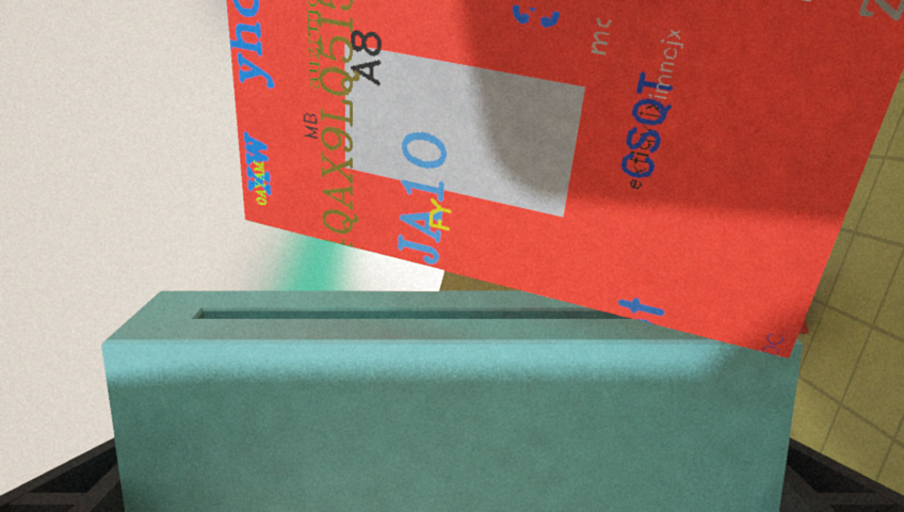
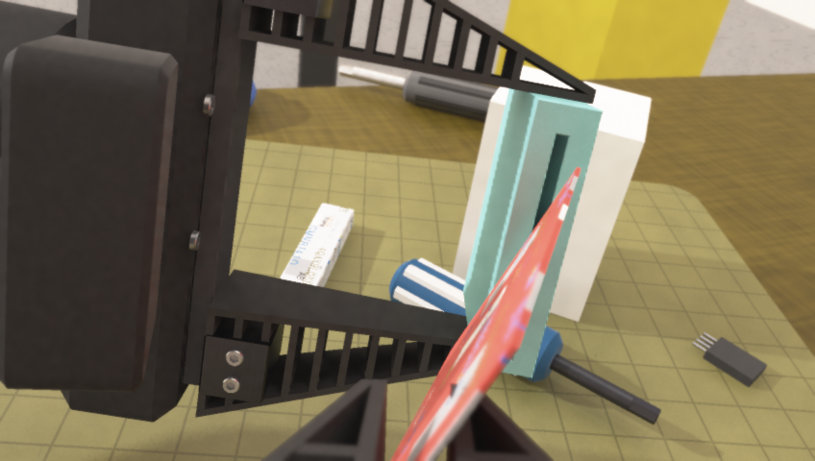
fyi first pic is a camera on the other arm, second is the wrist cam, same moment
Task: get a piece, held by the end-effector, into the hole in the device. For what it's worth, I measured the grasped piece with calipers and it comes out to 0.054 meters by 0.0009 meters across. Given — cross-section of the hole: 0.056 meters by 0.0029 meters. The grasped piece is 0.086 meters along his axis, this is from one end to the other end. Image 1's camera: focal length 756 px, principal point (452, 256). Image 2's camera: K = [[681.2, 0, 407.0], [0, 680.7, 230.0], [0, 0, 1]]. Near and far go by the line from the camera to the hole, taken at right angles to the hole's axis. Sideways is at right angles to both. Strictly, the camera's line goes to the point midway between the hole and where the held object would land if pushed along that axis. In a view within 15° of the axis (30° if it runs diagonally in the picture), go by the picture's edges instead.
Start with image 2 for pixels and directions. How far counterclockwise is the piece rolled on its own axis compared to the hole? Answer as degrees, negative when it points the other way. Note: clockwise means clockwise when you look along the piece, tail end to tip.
-19
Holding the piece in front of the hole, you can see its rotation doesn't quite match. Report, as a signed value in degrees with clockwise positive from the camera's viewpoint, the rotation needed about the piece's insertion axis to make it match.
-19 degrees
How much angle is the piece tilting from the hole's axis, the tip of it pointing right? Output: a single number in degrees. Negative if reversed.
15
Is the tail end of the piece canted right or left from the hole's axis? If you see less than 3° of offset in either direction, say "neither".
Left
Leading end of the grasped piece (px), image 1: (492, 281)
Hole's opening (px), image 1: (466, 313)
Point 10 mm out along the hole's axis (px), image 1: (467, 220)
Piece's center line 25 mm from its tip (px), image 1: (524, 17)
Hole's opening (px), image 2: (533, 252)
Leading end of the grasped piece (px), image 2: (511, 265)
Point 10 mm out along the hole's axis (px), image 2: (539, 266)
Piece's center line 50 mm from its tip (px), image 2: (461, 368)
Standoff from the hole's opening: 5.2 mm
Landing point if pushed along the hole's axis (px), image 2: (509, 258)
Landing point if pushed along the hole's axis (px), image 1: (492, 332)
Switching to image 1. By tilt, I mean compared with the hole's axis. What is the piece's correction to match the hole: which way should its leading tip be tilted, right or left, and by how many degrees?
Right, 5 degrees
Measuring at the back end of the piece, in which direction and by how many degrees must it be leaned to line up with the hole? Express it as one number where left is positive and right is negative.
+5°
